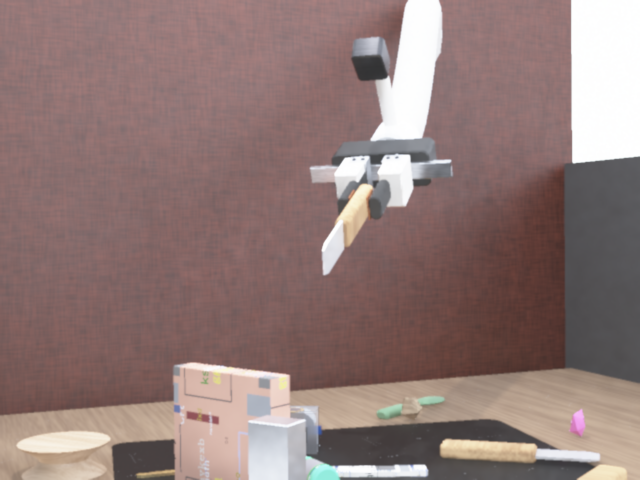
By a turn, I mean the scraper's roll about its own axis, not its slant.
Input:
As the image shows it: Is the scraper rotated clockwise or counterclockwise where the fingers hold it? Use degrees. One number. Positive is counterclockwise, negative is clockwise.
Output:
-5
